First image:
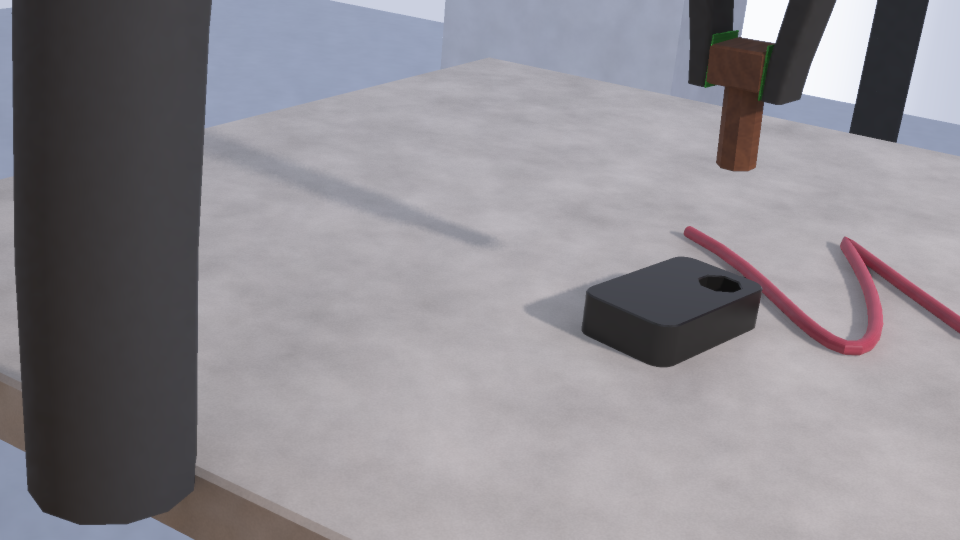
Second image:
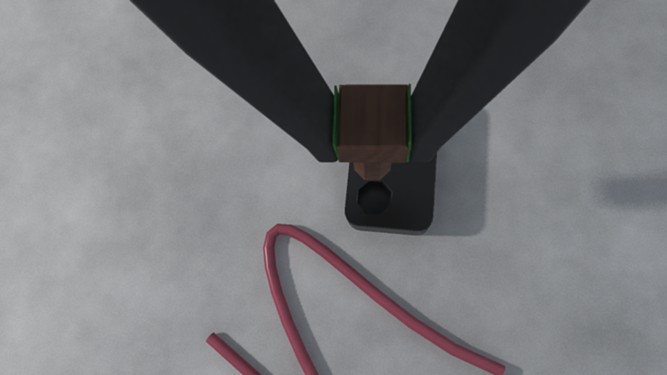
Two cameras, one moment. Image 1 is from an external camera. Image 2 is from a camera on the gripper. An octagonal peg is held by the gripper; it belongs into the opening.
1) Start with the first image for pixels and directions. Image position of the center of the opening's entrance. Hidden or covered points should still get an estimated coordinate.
(720, 283)

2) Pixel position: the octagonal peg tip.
(735, 166)

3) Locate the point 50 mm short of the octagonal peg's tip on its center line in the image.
(749, 50)

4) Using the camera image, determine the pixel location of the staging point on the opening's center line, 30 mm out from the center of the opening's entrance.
(731, 221)

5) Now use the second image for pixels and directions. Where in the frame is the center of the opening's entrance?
(374, 197)

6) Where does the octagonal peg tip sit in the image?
(372, 163)

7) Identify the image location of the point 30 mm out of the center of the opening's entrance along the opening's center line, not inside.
(372, 185)

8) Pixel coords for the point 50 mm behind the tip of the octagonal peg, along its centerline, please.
(373, 117)

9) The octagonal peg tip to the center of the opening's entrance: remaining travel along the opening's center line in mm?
56 mm

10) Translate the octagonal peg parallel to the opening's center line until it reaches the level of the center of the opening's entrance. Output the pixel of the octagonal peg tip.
(375, 190)

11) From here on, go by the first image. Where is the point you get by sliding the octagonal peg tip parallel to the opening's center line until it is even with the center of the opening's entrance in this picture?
(714, 285)

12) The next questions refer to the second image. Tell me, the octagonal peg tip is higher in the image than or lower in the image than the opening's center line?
higher

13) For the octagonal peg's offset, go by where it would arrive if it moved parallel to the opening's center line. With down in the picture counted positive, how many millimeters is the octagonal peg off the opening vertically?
-4 mm

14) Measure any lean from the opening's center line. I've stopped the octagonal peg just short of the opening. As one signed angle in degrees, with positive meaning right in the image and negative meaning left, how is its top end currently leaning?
2°

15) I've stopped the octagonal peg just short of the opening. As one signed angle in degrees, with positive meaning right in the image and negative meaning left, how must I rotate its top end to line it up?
-2°

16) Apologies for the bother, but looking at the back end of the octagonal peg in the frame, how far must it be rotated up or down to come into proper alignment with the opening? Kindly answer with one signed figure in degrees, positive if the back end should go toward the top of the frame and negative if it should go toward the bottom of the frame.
-3°

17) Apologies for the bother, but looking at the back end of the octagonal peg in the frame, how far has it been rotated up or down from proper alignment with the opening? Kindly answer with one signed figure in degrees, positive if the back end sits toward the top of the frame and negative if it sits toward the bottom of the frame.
+3°

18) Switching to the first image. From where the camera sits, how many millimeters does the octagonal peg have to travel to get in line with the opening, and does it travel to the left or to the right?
2 mm, to the right

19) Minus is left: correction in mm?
2 mm
